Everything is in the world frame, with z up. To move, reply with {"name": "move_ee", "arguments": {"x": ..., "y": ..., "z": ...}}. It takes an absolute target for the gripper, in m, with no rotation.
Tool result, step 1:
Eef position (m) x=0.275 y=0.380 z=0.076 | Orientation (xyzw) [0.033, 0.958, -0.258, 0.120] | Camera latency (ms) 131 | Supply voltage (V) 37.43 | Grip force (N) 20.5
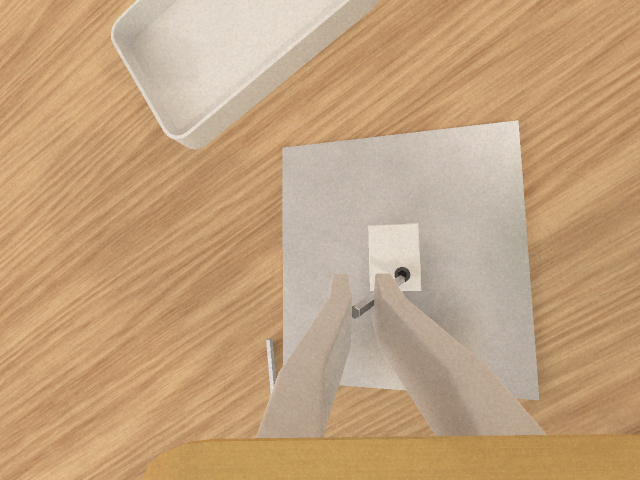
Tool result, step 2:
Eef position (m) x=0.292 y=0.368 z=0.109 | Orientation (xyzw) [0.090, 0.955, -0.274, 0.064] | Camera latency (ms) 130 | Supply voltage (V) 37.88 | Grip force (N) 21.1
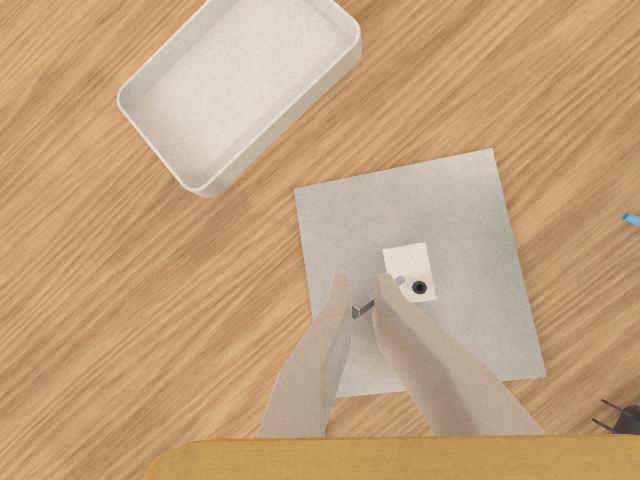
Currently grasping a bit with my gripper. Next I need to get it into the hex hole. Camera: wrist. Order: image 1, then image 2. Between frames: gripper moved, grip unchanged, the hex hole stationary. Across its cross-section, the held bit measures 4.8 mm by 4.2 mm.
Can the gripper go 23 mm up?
{"name": "move_ee", "arguments": {"x": 0.292, "y": 0.368, "z": 0.132}}
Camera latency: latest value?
130 ms
